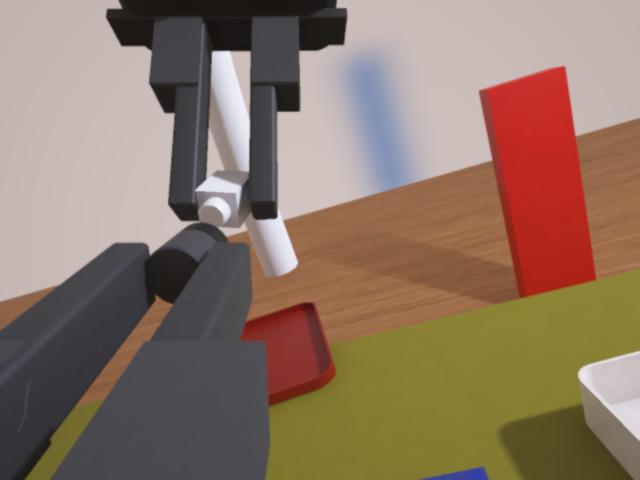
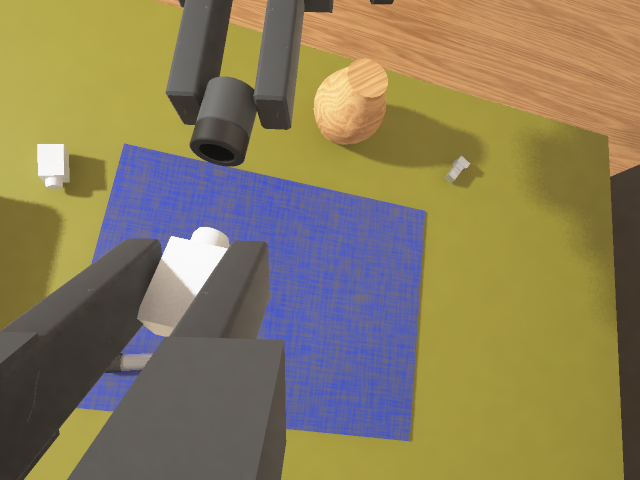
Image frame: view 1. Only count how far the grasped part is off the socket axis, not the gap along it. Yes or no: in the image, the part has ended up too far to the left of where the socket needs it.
Yes
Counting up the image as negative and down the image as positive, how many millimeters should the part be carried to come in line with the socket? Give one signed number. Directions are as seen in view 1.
+2.6 mm
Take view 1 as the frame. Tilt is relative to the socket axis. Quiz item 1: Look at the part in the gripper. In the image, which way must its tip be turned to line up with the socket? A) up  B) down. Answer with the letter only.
A
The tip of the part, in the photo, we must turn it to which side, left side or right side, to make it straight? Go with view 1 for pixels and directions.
right
